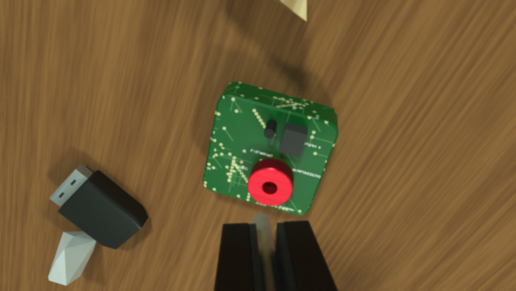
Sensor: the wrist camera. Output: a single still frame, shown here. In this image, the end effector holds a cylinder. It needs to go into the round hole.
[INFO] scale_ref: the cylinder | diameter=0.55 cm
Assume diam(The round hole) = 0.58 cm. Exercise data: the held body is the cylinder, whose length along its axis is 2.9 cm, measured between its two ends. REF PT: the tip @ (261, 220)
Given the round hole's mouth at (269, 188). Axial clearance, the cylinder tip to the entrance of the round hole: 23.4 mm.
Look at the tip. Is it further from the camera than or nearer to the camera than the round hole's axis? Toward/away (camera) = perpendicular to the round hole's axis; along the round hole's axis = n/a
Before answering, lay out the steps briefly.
Tip at (261, 220), round hole at (269, 188)
Gap along the axis ≈ 23.4 mm
Pushed straight in, it lands at (270, 177)
Its miss has a component of 10.1 px nearer to the camera
Scale that way ≈ 2.26 px/mm
Offset = 10.1 / 2.26 = 4.5 mm
=> Nearer
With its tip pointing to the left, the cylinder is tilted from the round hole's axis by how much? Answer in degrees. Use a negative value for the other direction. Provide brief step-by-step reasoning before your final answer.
Tip at (261, 220)
20 mm back along its center line: (267, 270)
If it were straight, that would be at (250, 270)
The difference has a component of 16.9 px to the right
At about 3.83 px/mm, that's 16.9 / 3.83 = 4.4 mm
Its rear end leans asin(4.4 / 20) = 13° that way, so its tip points to the left
=> 13
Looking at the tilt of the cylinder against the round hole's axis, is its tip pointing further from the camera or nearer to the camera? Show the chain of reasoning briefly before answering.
Tip at (261, 220)
20 mm back along its center line: (267, 270)
If it were straight, that would be at (250, 270)
The difference has a component of 2.2 px nearer to the camera
At about 2.68 px/mm, that's 2.2 / 2.68 = 0.8 mm
Its rear end leans asin(0.8 / 20) = 2° that way, so its tip points further from the camera
=> Further
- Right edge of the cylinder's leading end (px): (269, 221)
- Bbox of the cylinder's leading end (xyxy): [252, 213, 269, 227]
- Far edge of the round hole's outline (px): (268, 194)
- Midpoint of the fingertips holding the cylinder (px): (265, 245)
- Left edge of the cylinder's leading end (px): (252, 219)
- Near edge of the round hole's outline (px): (271, 181)
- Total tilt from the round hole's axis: 13°
